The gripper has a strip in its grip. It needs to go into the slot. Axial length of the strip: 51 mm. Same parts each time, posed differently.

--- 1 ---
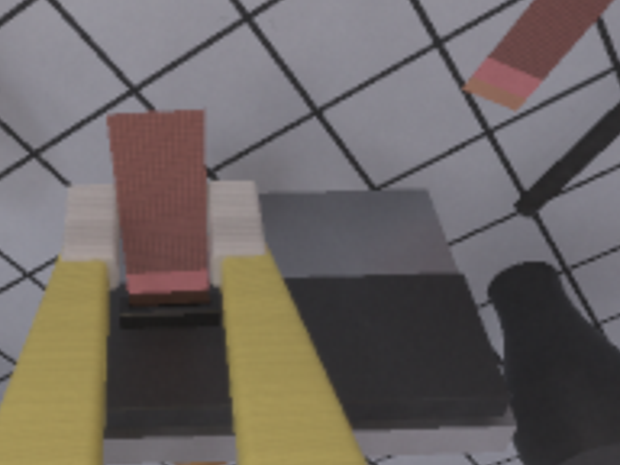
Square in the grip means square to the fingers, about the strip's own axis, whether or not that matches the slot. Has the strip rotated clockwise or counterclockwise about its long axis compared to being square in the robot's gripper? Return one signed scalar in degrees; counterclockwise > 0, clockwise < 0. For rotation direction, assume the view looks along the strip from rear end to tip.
0
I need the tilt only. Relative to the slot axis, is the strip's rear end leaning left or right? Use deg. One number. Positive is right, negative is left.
-2
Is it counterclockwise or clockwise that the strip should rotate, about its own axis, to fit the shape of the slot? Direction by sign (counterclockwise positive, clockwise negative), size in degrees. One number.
0
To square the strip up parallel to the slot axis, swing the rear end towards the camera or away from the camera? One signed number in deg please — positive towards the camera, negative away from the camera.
0
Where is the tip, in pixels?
[169, 302]
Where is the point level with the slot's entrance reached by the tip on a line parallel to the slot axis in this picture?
[169, 310]
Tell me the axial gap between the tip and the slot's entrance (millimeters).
2.6 mm

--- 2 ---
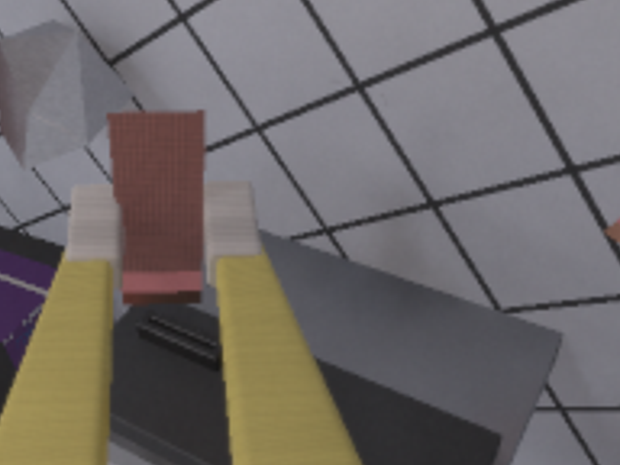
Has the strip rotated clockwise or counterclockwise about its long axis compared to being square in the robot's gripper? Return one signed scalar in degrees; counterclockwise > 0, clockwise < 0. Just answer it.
0
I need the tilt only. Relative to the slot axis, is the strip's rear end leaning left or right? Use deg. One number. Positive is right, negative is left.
+6
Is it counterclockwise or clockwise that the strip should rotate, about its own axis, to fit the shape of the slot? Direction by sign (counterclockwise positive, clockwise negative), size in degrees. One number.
-35
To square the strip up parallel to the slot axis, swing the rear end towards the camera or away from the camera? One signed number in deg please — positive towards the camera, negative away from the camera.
-3
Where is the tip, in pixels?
[162, 303]
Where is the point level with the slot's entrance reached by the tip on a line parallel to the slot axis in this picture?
[170, 342]
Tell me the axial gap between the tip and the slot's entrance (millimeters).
13.4 mm
